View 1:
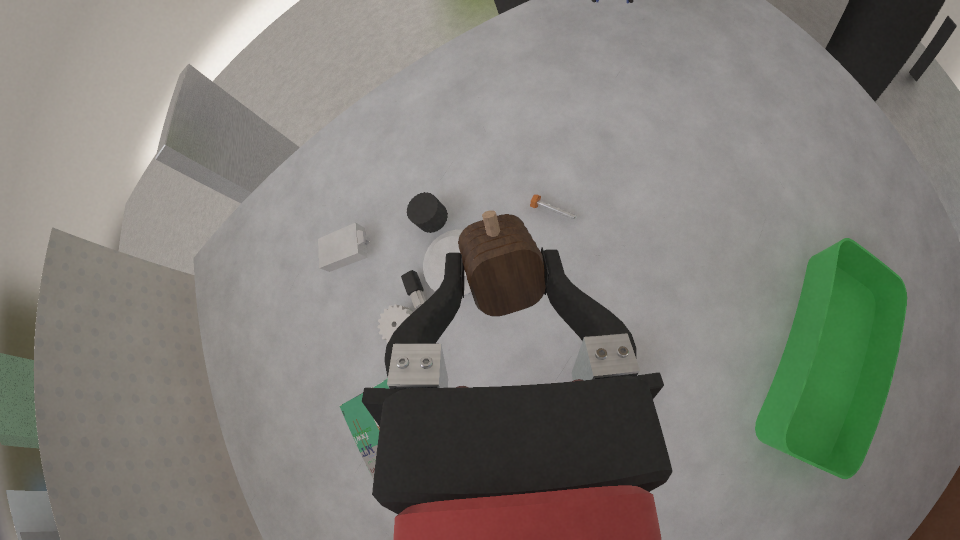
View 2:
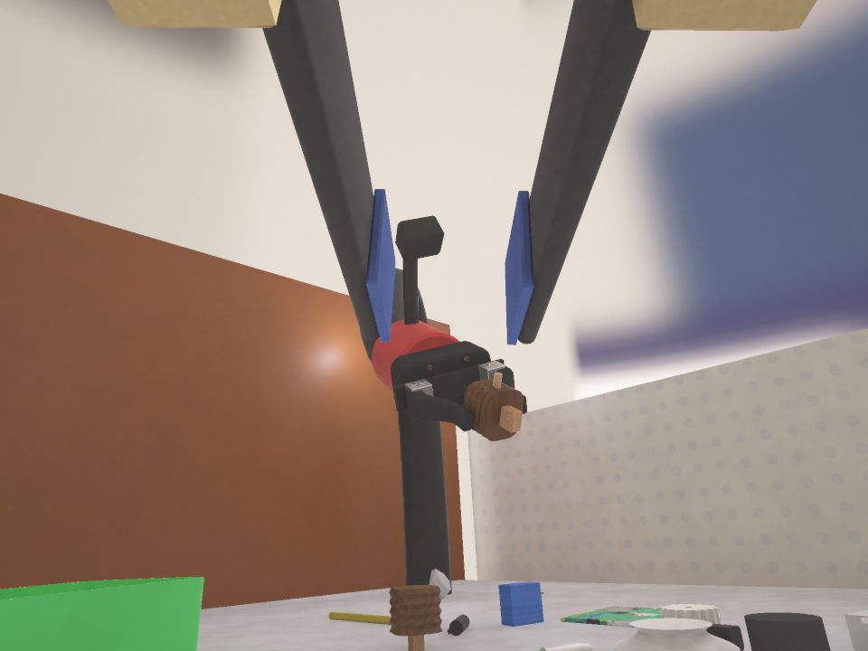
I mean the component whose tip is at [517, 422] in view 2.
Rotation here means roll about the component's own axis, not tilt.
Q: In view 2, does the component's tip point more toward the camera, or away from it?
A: toward
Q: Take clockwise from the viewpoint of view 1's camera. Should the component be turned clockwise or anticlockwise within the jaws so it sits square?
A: clockwise
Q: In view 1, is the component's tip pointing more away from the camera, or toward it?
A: away
